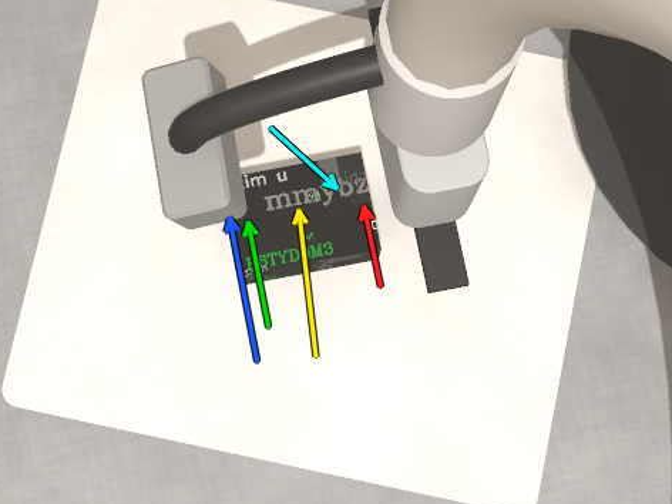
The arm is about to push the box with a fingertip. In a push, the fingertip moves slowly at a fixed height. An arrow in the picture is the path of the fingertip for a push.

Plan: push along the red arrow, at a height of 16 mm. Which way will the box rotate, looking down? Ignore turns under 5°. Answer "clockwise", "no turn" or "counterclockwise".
counterclockwise
